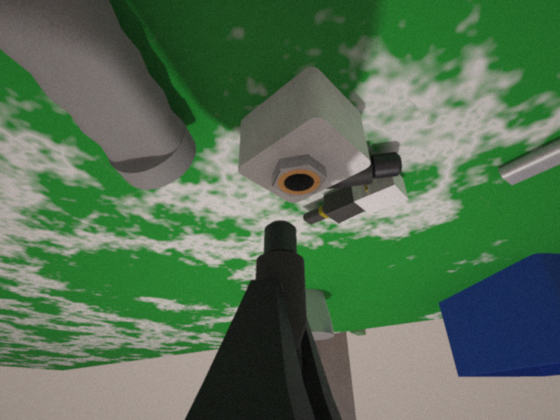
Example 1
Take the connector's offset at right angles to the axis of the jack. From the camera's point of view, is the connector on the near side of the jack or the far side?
The far side.
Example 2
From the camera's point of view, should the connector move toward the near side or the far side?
Toward the near side.
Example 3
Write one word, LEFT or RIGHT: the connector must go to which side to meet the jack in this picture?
RIGHT
